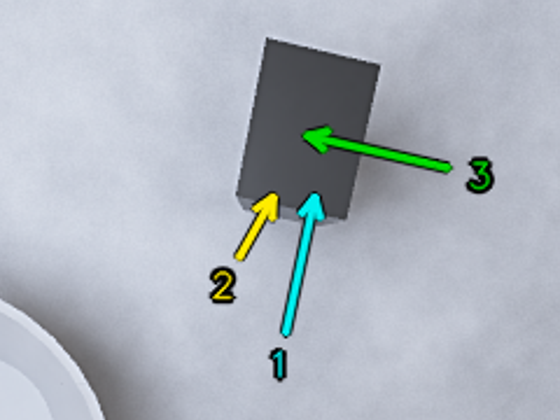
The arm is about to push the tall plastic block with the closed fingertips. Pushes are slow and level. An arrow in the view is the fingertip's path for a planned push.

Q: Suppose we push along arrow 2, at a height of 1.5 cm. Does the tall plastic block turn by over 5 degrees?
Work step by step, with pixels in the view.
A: The push goes from (239, 257) to (273, 197).
In the view, it goes mostly up.
The center of mass is at (297, 152). Projected to the push's height, it's at (293, 163).
The push's line passes through the center of mass.
Pushing up, through the center of mass, slides it with almost no turn.
Answer: No
